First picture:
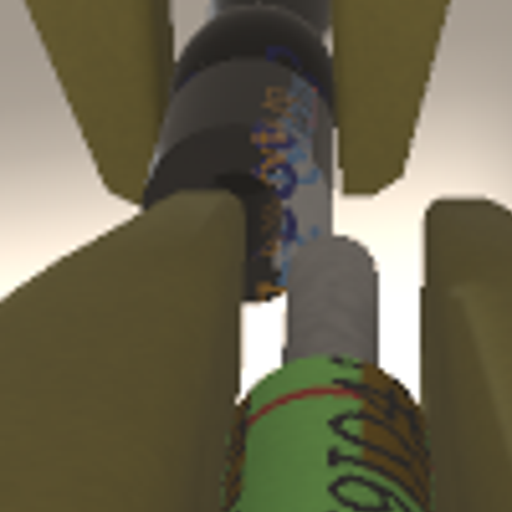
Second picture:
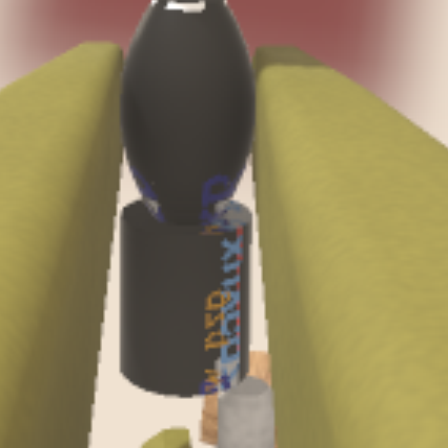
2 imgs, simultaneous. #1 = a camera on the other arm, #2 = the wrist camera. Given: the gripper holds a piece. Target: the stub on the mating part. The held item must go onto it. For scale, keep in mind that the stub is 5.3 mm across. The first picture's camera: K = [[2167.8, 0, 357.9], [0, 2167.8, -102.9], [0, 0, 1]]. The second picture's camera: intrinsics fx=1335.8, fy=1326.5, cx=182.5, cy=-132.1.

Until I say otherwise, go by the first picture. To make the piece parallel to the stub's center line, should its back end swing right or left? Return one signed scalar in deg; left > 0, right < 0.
0

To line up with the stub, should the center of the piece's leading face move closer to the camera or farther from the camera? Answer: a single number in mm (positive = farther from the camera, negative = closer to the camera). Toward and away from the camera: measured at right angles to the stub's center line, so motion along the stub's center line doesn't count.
1.6

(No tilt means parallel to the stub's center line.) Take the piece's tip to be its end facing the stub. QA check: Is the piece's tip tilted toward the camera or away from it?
The tip is tilted 3° toward the camera.

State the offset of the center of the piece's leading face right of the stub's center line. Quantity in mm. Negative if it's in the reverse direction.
-6.0

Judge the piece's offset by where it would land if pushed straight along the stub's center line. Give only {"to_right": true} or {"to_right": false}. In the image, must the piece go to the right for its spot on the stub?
{"to_right": true}
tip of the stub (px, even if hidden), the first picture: (333, 269)
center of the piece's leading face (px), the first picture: (236, 217)
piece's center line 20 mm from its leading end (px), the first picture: (252, 115)
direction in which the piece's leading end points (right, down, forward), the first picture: [0.00, 0.21, -0.98]
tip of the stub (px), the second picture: (246, 386)
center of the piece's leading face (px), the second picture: (184, 368)
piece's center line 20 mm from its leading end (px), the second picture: (187, 149)
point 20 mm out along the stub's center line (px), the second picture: (251, 175)
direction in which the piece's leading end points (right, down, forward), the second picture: [-0.01, 1.00, 0.06]
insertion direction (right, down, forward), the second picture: [-0.01, 0.99, 0.12]
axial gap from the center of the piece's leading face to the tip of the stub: 2.8 mm
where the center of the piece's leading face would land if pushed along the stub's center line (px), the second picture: (184, 398)
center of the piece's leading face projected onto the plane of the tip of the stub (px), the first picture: (233, 237)

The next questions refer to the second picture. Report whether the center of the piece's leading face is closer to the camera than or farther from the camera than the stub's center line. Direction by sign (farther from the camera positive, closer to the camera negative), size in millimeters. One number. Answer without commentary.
-2.5

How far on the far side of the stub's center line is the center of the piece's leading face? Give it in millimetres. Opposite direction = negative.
-2.5

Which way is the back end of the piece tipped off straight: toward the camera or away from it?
The back end is tipped away from the camera.

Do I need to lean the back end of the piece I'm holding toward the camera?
Yes.
